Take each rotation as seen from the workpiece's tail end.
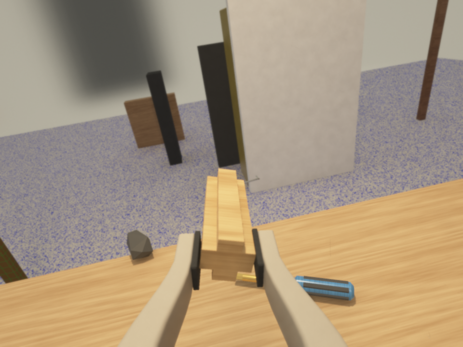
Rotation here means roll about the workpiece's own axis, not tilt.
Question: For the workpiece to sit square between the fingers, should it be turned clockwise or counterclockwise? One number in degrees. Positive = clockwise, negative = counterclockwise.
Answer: -10
